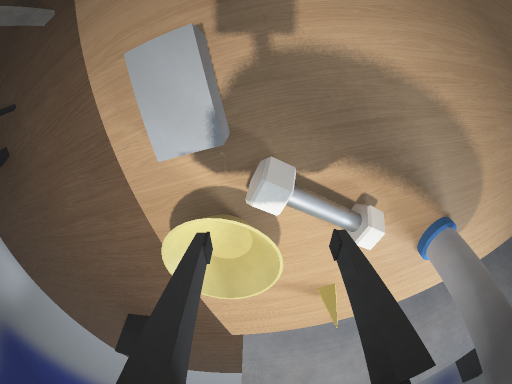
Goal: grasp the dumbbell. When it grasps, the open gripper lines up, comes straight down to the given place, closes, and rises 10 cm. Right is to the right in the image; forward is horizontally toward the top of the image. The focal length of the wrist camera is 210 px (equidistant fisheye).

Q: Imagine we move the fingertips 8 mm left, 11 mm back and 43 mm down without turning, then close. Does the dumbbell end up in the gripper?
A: No

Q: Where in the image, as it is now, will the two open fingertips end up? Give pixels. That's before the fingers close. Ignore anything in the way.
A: (212, 216) and (307, 215)

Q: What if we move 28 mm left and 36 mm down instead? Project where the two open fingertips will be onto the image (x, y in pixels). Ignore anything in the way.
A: (187, 211) and (287, 210)

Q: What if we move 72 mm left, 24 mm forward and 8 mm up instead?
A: (112, 216) and (227, 219)

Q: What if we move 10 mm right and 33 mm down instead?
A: (229, 214) and (330, 212)

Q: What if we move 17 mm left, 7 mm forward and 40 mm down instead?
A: (199, 202) and (300, 201)

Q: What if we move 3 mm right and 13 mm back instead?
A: (218, 252) and (331, 249)

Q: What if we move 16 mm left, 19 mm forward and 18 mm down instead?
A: (192, 204) and (308, 203)

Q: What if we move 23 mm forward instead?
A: (207, 214) and (337, 212)
